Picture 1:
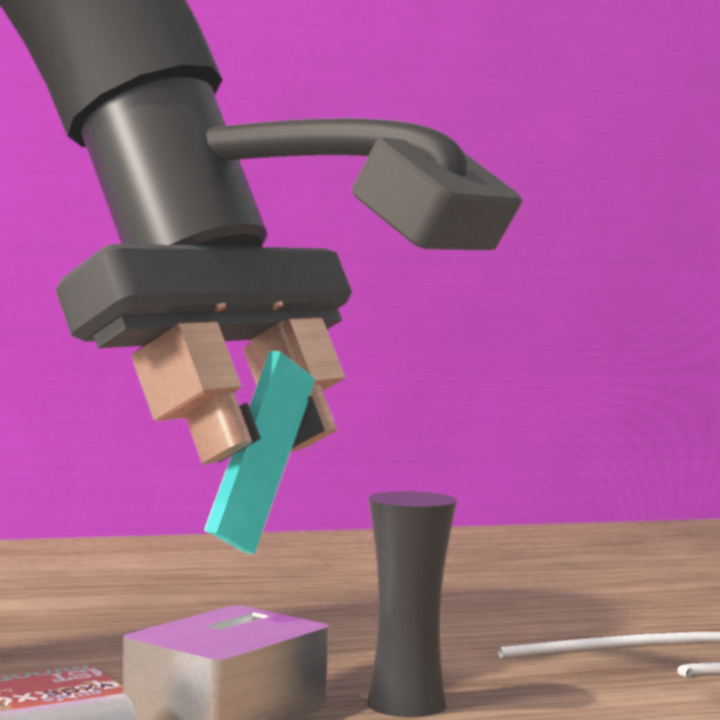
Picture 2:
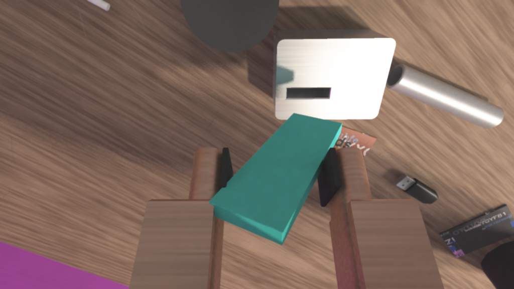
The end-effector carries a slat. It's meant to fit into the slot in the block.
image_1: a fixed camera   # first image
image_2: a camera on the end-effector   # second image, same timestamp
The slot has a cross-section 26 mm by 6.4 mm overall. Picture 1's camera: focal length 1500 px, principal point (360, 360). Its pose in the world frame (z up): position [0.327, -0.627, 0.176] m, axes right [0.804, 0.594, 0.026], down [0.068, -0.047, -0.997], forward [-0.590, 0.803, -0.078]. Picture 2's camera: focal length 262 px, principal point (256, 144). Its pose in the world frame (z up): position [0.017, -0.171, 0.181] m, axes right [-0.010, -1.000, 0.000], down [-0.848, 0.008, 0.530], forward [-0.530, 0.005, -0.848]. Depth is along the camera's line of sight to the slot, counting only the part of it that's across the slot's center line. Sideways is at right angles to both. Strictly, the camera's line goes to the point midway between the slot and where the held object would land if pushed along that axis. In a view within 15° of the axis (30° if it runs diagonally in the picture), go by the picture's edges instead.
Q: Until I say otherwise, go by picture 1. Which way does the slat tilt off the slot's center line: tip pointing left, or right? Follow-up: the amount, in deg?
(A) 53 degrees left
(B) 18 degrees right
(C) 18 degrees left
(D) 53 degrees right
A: C
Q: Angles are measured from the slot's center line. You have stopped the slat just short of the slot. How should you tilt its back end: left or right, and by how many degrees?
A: Left, 18°
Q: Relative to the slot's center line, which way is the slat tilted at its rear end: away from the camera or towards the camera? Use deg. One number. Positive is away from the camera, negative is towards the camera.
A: 21
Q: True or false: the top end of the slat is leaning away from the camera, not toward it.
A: True
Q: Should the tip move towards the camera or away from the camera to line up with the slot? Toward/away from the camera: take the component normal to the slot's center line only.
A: towards
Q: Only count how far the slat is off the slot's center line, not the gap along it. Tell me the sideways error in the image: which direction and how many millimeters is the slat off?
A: Left, 3 mm
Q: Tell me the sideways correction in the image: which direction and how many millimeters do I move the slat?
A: Right, 3 mm
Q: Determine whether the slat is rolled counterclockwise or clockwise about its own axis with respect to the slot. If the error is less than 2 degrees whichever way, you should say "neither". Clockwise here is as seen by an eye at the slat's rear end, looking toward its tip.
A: neither
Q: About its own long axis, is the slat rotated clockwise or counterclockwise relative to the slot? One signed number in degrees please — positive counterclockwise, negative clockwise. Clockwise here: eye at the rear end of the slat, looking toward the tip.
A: -1
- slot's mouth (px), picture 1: (237, 621)
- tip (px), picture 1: (230, 542)
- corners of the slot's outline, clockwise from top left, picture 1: (207, 626), (252, 613), (265, 616), (220, 629)
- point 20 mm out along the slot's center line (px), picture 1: (238, 569)
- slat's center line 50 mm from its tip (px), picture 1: (272, 422)
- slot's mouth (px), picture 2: (308, 93)
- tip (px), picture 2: (316, 122)
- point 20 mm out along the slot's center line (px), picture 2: (314, 107)
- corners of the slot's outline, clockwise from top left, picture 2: (286, 88), (330, 88), (328, 98), (286, 98)
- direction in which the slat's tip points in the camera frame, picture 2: [0.46, -0.47, 0.75]
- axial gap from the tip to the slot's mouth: 30 mm
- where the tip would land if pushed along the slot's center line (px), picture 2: (307, 100)
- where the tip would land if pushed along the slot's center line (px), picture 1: (228, 619)
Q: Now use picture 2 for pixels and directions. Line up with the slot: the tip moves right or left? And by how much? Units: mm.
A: right, 2 mm
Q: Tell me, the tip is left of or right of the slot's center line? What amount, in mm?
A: left, 2 mm
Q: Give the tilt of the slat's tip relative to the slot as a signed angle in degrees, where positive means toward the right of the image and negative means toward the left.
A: +24°
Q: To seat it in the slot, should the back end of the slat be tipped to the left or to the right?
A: right
